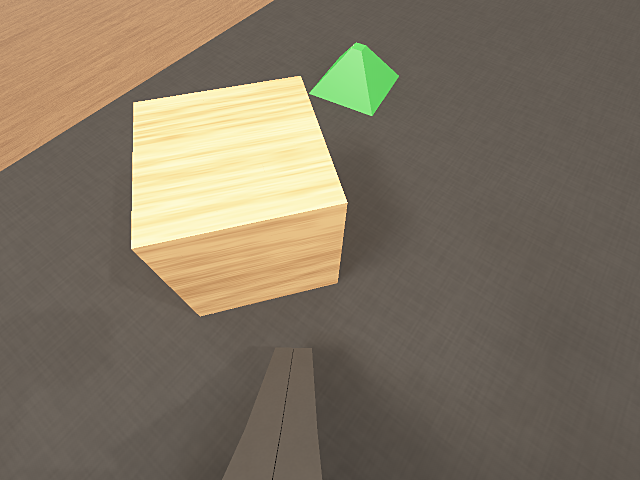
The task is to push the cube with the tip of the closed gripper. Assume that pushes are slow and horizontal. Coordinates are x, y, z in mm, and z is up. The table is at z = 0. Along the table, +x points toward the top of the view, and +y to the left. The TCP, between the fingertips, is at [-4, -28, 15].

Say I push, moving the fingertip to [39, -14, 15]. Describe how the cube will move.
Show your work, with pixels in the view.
The push goes from [294, 358] to [265, 258].
In the view, it goes mostly up.
The center of mass is at [247, 203]. Projected to the push's height, it's at [254, 224].
The push's line passes through the center of mass.
Pushing up, through the center of mass, slides it with almost no turn.
Answer: It slides along with almost no turn.

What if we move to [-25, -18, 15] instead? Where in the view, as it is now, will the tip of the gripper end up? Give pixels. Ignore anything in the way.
[261, 423]
